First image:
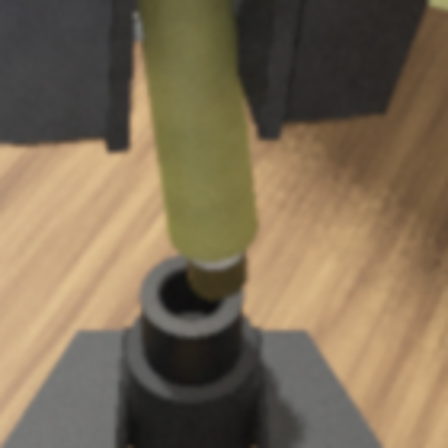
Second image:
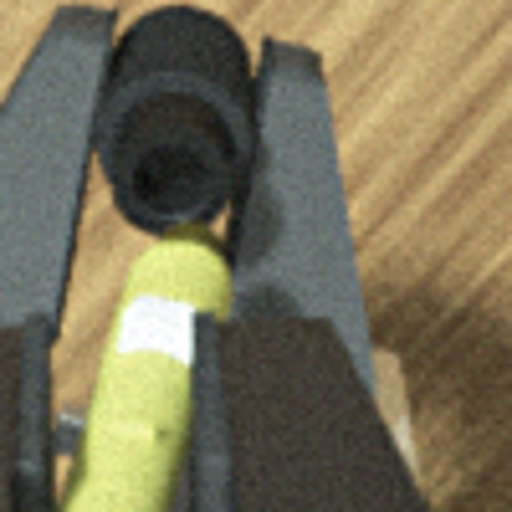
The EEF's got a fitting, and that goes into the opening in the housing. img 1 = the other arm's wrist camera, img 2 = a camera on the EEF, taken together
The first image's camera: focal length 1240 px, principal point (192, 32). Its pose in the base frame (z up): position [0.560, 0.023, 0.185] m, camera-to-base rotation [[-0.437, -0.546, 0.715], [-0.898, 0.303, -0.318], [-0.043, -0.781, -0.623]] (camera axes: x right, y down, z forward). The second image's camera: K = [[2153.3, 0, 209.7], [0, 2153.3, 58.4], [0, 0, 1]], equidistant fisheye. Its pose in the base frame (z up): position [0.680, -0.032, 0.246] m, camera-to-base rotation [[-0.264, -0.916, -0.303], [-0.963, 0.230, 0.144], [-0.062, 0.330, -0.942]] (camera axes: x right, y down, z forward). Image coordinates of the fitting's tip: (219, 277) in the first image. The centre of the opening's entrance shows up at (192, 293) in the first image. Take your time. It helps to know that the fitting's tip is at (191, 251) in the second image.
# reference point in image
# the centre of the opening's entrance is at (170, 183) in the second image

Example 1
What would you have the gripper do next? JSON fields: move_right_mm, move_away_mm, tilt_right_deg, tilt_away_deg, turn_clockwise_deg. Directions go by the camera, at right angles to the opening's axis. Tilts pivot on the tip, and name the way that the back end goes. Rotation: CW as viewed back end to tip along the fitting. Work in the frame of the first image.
{"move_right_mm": -2.3, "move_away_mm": 2.7, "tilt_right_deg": 6, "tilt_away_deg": 1, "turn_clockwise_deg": 0}

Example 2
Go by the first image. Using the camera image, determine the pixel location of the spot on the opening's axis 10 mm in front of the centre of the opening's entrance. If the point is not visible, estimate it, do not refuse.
(192, 212)

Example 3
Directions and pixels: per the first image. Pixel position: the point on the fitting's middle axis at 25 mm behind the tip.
(189, 46)

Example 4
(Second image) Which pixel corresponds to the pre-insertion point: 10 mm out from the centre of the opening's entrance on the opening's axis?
(165, 239)

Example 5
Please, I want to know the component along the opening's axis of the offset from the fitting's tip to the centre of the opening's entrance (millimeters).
5.2 mm

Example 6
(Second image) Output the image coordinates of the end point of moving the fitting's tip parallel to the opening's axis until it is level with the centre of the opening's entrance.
(193, 221)

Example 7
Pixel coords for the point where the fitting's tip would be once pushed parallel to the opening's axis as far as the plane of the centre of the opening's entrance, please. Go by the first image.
(218, 318)

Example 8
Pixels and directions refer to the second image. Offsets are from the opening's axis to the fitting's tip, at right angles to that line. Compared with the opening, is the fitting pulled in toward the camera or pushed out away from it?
Pushed out
